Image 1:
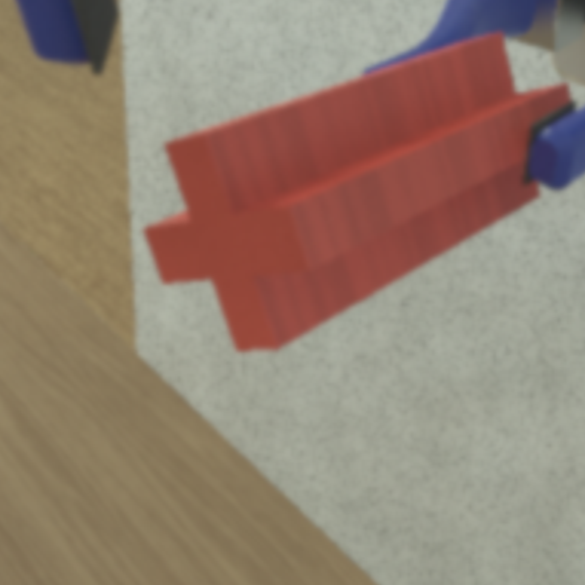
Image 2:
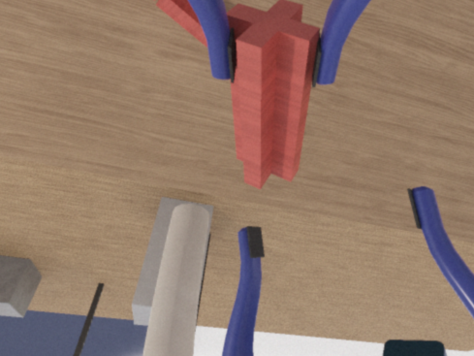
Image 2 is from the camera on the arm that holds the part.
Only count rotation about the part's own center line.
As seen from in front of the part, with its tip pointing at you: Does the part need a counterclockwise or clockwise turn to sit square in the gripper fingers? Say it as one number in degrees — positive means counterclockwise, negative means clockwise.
-26

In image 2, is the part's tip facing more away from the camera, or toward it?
away

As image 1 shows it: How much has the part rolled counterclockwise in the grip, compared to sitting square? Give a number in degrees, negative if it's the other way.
26

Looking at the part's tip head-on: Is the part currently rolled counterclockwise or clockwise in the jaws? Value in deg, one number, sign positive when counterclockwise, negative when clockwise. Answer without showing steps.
26
